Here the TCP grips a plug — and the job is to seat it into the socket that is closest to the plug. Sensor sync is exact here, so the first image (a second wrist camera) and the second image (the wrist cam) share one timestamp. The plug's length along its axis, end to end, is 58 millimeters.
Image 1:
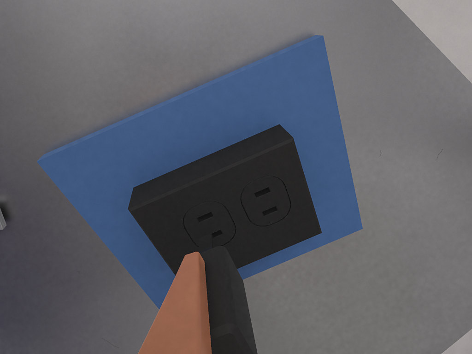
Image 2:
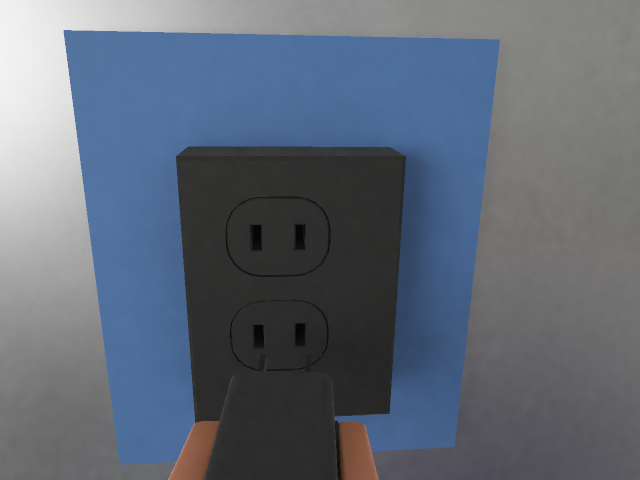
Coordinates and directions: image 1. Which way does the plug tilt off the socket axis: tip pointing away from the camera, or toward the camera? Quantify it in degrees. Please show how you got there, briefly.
Tip at x=211, y=246
50 mm back along its center line: x=217, y=339
If it were straight, that would be at x=226, y=344
The difference has a component of 6.6 px toward the camera
At about 1.88 px/mm, that's 6.6 / 1.88 = 3.5 mm
Its back end leans asin(3.5 / 50) = 4° that way, so its tip points away from the camera
Answer: Away, 4 degrees
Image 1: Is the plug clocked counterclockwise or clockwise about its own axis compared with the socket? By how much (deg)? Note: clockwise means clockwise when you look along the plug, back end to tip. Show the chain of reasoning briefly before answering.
Across its tip, its midline runs from x=205, y=248 to x=217, y=244
Matched to the socket, that would run from x=205, y=248 to x=217, y=244
So it's rolled about 0°
Answer: 0 degrees
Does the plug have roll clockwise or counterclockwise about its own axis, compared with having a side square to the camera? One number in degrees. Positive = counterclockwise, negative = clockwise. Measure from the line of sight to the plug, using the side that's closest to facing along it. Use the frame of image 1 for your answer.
20
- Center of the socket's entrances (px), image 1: x=210, y=226
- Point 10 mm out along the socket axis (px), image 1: x=212, y=238
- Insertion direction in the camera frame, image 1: [-0.18, -0.45, 0.87]
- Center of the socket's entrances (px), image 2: x=279, y=336
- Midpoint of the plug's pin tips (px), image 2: x=286, y=363
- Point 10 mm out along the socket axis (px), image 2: x=280, y=352
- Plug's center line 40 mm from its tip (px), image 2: x=275, y=470
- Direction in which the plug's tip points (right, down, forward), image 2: [-0.01, -0.33, 0.94]
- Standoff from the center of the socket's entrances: 13.0 mm
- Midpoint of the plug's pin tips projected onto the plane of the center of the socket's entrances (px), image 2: x=285, y=340
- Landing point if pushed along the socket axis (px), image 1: x=208, y=230
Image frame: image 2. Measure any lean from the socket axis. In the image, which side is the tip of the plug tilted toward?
Right
